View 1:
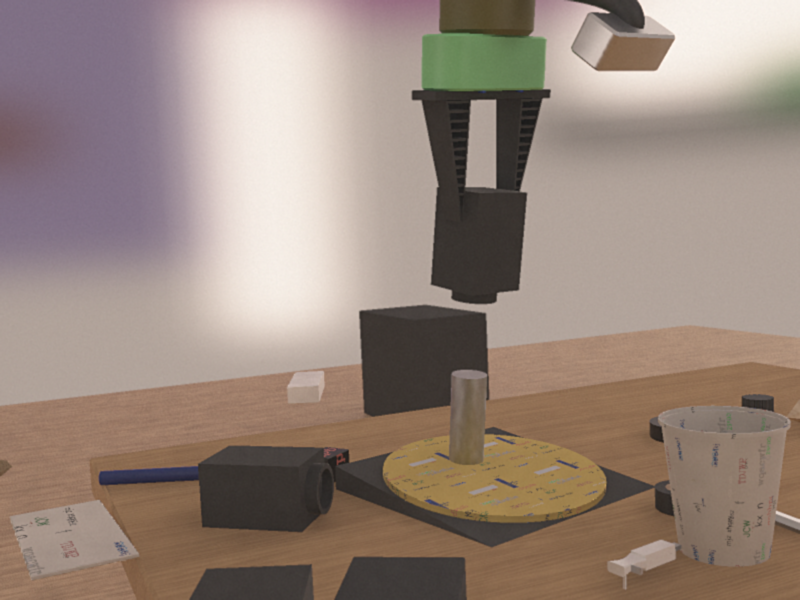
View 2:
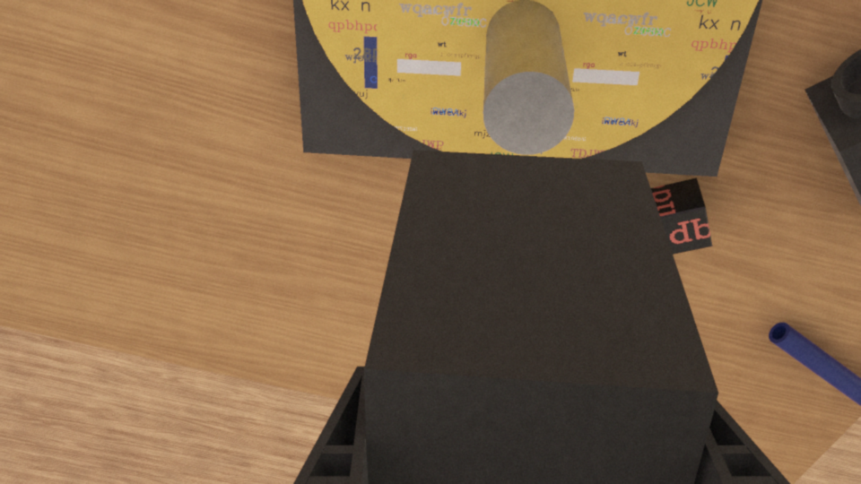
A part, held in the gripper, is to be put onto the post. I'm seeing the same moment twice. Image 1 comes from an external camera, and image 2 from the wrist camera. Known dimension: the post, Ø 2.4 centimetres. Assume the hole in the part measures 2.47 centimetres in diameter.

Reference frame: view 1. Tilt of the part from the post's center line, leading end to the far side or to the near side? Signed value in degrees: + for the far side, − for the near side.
1
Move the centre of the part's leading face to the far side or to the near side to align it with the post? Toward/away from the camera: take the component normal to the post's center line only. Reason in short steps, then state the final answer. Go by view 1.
View 1: leading end at [473, 299], post at [469, 374]
View 2: leading end at [518, 223], post at [528, 114]
Let g be the gap along the axis, d the offset away from view 1's camera, and s the offset to the right in view 1
s ≈ 1.0 mm
In view 1 it looks 50.1 mm out along the axis: 0.97 g + 0.25 d = 50.1
In view 2 it looks -3.8 mm across the axis (right is positive): -0.8 d - 0.6 s = -3.8
Solving: g = 50.6 mm, d = 4.0 mm
Final answer: Near side
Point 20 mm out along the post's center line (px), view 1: [470, 345]
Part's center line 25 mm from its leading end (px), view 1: [476, 263]
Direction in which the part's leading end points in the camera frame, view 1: [-0.05, 0.98, 0.20]
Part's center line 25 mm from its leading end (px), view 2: [520, 289]
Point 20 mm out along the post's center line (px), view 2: [530, 149]
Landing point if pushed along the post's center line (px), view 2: [514, 121]
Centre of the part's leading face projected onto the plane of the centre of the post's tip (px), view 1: [471, 373]
